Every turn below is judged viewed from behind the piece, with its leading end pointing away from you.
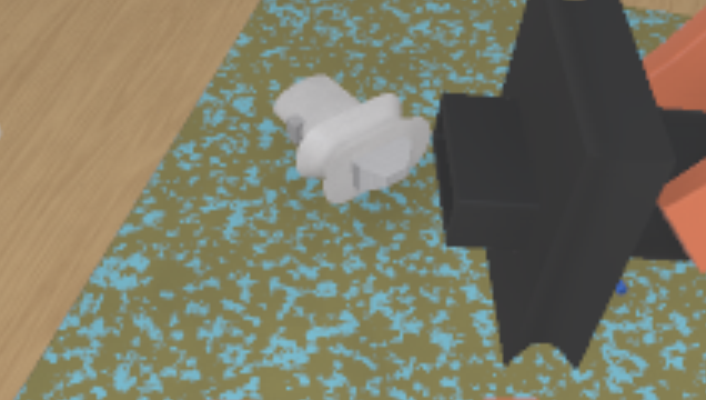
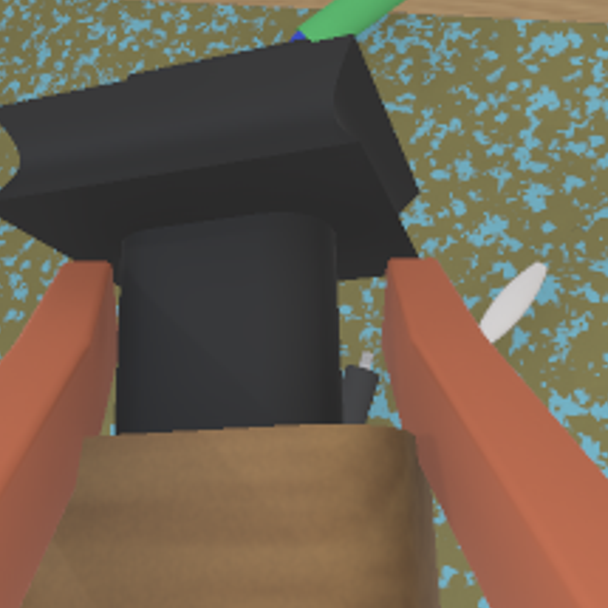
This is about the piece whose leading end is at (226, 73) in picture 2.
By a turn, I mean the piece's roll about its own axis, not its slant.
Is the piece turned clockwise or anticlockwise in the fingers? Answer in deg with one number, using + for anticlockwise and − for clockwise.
+19.2
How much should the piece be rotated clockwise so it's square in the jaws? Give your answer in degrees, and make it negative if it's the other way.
+19.2
